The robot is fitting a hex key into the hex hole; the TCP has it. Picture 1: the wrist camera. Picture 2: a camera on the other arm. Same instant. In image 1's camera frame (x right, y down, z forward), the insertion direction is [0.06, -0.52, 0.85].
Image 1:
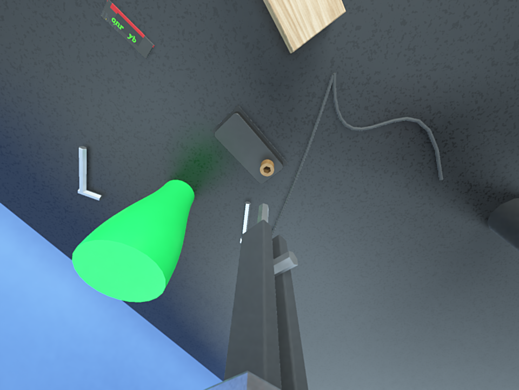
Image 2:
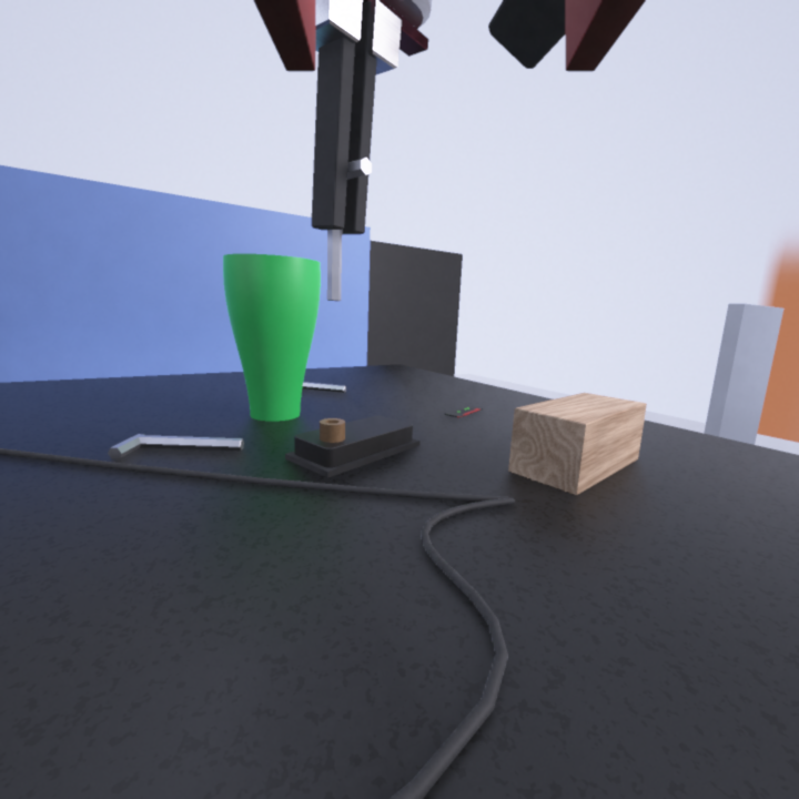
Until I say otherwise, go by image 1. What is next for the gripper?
It's lined up and straight, so push it straight in.
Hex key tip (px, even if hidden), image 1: (263, 207)
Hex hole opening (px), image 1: (267, 169)
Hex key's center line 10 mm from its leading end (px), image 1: (263, 214)
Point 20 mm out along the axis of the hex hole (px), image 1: (266, 178)
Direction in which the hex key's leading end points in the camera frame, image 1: [0.06, -0.52, 0.85]
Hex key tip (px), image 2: (334, 300)
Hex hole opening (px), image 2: (332, 421)
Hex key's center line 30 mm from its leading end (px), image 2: (334, 245)
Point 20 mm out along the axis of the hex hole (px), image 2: (332, 388)
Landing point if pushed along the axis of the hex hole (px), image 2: (332, 421)
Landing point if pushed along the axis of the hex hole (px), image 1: (266, 169)

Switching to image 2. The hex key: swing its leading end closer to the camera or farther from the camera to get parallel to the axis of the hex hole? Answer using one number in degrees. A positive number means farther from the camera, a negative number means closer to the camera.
0

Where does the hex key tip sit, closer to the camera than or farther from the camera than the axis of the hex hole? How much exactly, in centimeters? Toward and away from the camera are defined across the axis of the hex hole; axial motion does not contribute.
Farther, 0.01 cm
